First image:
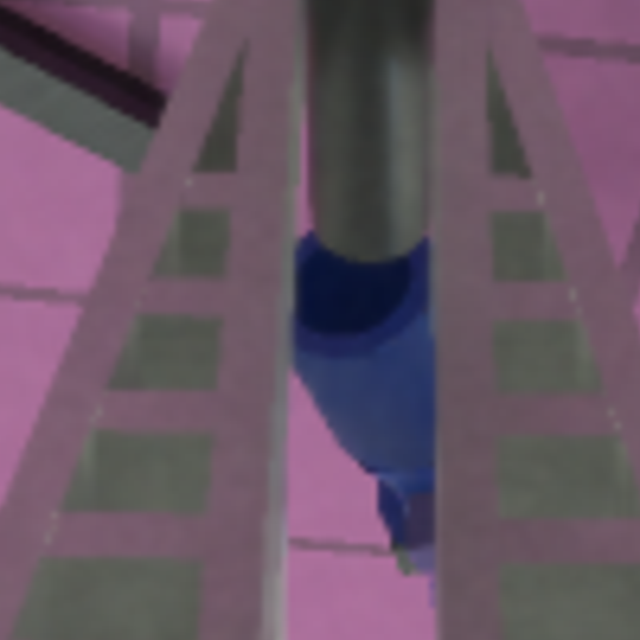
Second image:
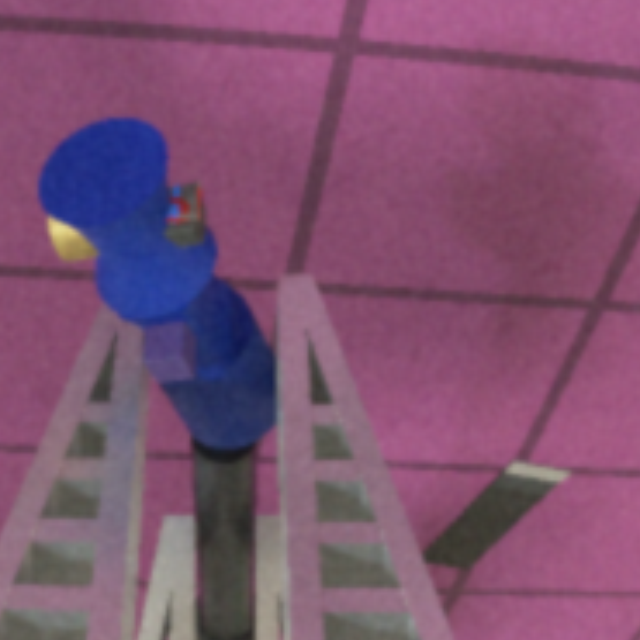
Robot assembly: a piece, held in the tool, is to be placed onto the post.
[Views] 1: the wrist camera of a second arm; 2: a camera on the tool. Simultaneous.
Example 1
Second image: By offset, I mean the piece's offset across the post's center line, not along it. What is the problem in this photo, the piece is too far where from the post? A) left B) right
B

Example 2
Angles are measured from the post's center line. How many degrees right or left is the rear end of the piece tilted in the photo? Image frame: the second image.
16.9° left.
